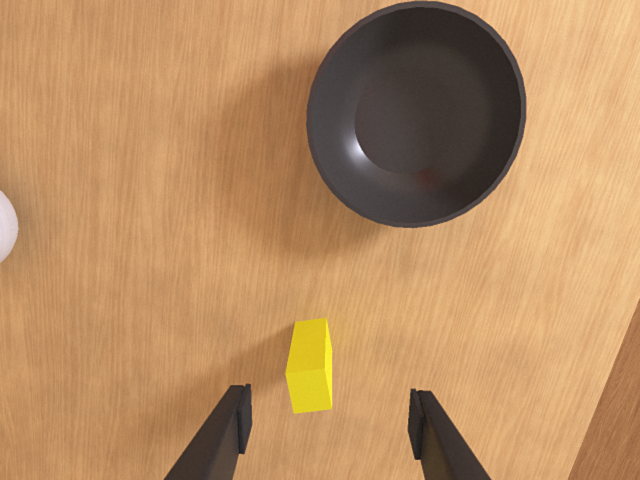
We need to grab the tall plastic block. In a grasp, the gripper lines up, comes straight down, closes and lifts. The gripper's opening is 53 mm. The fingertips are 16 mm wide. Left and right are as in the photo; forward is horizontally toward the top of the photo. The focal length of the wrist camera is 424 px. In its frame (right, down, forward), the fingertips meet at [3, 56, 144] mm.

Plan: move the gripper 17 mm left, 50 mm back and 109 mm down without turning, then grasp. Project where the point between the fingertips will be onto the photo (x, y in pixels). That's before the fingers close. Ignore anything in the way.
[302, 362]

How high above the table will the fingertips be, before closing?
41 mm

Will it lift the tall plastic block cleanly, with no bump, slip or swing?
Yes

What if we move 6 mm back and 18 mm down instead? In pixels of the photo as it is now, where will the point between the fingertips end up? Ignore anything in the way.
[330, 388]

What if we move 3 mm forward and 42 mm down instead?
[330, 338]

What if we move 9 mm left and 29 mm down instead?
[308, 359]

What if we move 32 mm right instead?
[425, 408]

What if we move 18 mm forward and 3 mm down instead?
[330, 354]

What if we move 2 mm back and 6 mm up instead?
[329, 423]

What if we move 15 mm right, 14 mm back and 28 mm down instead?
[366, 393]
